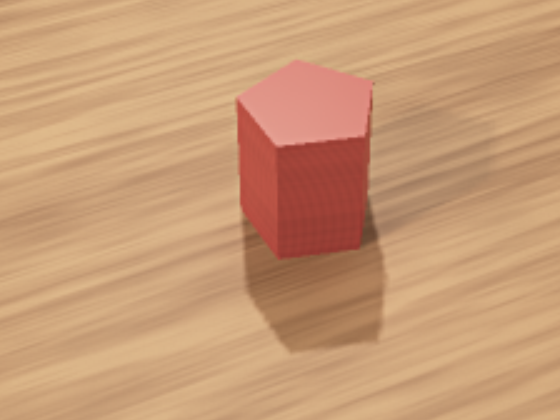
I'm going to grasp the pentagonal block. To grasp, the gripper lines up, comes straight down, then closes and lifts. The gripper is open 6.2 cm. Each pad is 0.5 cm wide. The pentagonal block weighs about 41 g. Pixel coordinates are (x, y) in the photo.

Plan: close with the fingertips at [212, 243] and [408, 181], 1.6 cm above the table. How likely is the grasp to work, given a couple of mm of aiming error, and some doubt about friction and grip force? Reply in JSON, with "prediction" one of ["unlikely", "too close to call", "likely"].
{"prediction": "likely"}
